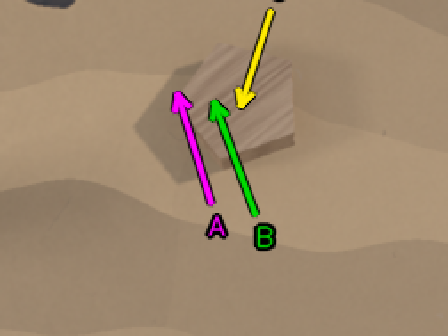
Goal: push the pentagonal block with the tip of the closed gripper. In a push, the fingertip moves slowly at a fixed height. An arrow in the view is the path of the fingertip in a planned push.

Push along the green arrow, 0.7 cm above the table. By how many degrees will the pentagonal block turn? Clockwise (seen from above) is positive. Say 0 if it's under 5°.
48
